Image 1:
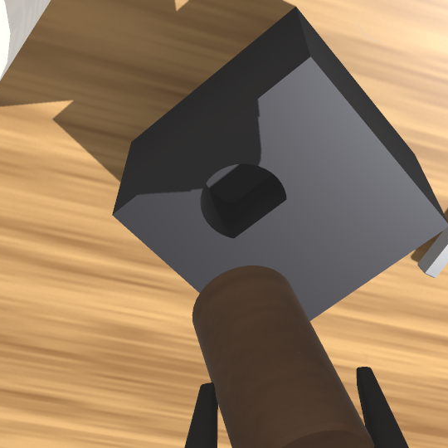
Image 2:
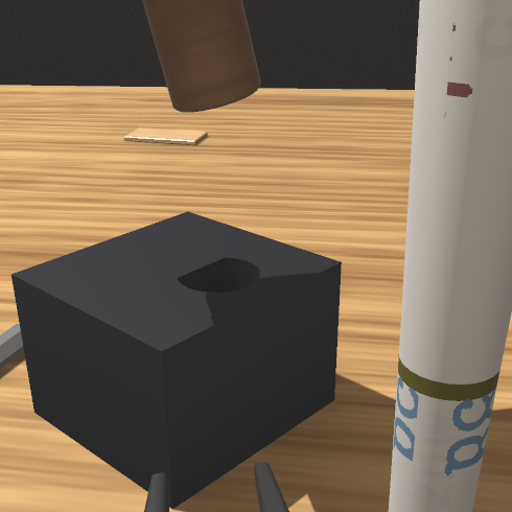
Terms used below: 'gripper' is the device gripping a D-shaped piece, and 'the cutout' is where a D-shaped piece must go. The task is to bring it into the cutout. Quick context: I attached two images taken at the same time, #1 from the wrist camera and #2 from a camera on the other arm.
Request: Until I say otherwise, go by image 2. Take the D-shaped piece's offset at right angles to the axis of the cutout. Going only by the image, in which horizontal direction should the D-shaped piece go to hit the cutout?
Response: Leftward
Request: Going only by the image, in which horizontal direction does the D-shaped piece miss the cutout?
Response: Rightward
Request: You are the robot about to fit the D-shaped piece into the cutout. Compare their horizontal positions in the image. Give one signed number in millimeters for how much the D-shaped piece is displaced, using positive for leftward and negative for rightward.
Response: -0.9 mm
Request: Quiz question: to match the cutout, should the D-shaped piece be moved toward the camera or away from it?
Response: Away from it
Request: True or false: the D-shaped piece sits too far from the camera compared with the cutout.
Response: False
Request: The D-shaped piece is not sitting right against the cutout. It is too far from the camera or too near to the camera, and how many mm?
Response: Too near to the camera, by 0.9 mm.
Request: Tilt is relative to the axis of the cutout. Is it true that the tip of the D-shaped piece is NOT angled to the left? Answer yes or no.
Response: yes
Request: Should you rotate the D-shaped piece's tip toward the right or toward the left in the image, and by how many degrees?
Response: Toward the left, 13°
